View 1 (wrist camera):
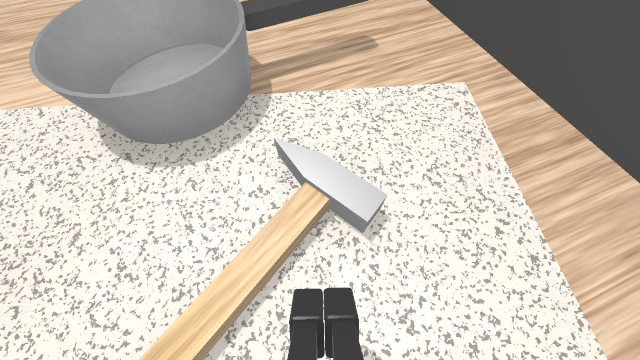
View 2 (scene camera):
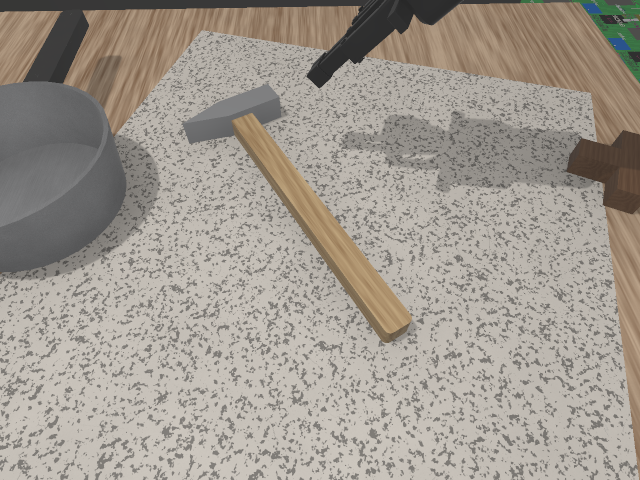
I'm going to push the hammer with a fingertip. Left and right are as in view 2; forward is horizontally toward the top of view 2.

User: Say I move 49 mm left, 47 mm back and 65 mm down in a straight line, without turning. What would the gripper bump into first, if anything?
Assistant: The hammer
